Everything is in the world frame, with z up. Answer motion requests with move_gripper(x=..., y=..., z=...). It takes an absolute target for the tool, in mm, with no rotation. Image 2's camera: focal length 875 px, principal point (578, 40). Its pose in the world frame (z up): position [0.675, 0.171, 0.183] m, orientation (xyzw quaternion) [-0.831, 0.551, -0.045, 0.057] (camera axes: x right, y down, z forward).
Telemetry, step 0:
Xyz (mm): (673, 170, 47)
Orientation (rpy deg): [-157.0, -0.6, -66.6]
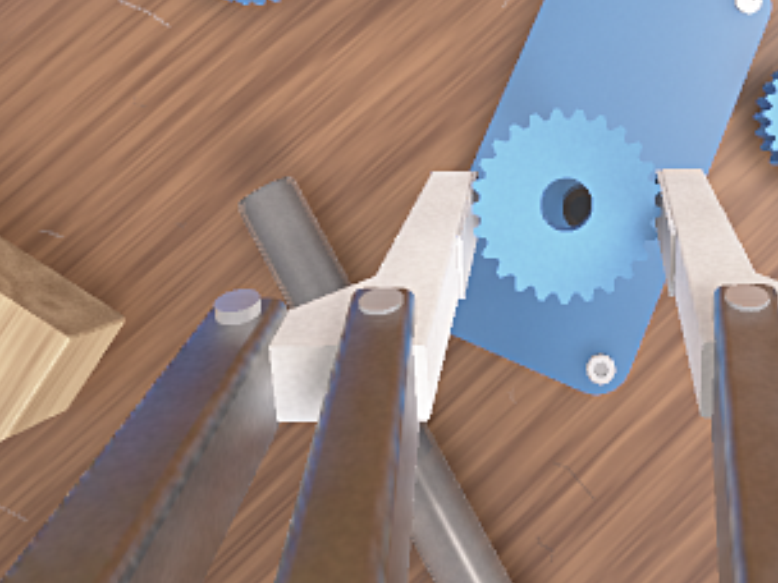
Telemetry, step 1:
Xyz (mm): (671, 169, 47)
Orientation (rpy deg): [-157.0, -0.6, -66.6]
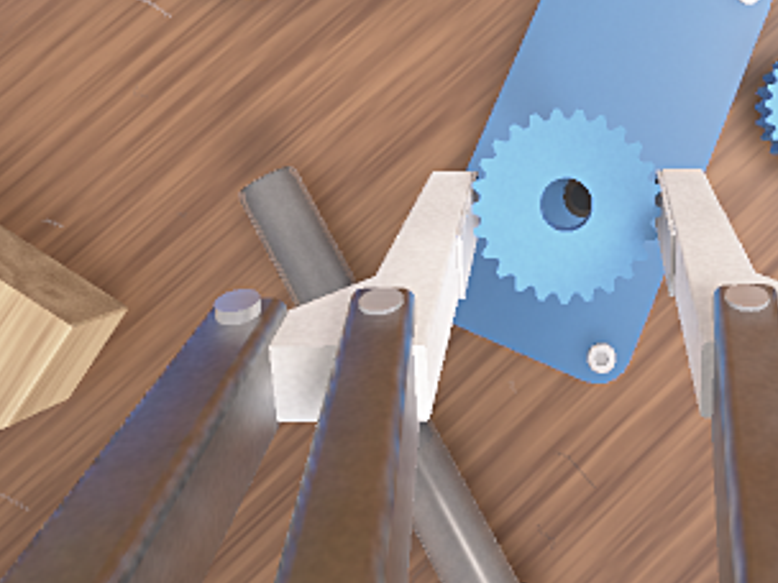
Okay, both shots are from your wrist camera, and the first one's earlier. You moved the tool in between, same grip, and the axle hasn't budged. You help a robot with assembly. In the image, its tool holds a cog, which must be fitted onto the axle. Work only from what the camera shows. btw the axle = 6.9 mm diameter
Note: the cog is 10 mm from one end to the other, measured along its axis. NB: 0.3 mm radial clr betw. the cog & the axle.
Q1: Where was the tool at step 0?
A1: (673, 170, 47)

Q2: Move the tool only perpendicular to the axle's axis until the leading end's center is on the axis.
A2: move_gripper(x=673, y=167, z=47)

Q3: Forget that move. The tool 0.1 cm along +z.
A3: move_gripper(x=671, y=169, z=48)
